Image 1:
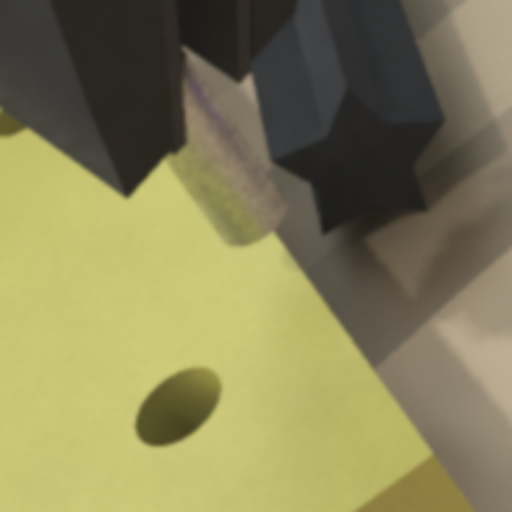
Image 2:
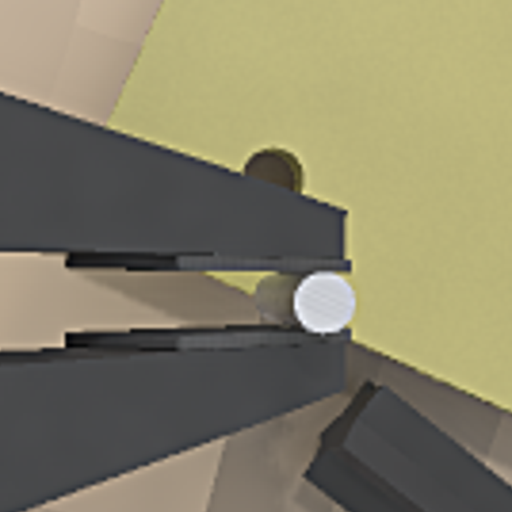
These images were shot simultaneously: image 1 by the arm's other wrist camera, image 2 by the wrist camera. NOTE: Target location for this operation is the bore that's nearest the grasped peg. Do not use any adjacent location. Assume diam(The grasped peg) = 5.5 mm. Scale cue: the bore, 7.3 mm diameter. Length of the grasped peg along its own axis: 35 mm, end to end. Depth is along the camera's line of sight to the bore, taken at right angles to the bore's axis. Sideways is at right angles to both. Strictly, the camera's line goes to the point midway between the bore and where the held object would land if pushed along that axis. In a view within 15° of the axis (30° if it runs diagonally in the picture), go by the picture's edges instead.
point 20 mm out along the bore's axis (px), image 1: (22, 218)
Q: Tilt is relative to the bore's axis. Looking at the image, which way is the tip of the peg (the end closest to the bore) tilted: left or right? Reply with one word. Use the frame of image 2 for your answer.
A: right
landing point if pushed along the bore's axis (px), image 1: (291, 271)
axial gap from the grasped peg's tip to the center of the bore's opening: 6 mm
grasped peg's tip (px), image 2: (278, 296)
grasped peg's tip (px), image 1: (253, 218)
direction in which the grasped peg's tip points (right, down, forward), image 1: [0.47, 0.68, 0.56]
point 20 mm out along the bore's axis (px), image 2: (302, 169)
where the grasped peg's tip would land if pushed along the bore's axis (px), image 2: (270, 296)
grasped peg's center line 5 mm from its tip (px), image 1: (220, 171)
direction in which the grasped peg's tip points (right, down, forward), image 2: [-0.11, 0.00, 0.99]
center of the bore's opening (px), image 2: (273, 179)
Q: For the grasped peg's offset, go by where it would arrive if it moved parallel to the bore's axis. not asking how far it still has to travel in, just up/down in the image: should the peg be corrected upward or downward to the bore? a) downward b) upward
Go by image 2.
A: b
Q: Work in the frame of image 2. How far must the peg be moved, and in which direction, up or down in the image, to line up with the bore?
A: 13 mm up
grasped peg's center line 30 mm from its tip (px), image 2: (316, 301)
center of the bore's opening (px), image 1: (178, 406)
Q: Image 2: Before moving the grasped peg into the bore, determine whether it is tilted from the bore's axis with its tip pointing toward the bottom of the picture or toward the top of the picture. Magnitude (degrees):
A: 0°
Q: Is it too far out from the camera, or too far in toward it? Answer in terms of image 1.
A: Too far out from the camera, 4 mm.
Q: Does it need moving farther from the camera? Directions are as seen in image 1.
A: No.
